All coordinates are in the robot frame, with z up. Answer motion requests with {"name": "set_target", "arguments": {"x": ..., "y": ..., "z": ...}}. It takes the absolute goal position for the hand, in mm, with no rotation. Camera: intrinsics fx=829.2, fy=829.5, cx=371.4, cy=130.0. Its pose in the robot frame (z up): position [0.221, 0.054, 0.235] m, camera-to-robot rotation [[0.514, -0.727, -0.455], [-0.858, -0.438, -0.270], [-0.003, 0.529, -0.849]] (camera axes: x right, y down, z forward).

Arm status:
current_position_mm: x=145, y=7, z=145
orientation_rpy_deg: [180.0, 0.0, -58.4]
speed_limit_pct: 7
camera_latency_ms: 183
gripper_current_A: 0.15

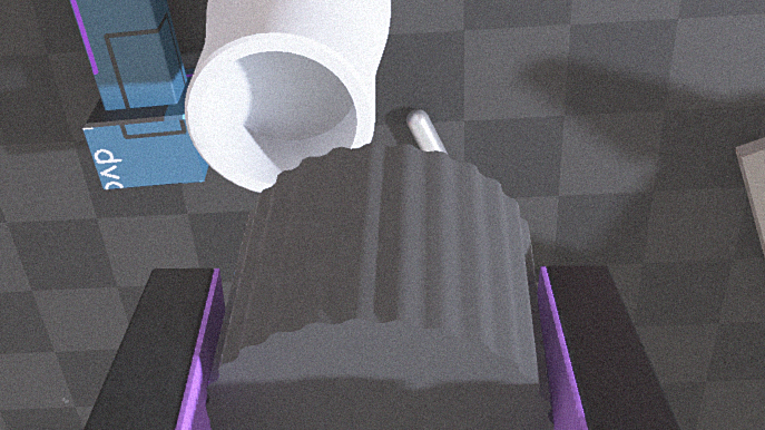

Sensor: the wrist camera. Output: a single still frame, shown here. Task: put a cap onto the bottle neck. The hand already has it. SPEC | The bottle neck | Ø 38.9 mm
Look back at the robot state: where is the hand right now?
x=145, y=7, z=145

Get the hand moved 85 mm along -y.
{"name": "set_target", "arguments": {"x": 145, "y": -78, "z": 145}}

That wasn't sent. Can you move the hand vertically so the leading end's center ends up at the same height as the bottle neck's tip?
{"name": "set_target", "arguments": {"x": 145, "y": 7, "z": 103}}
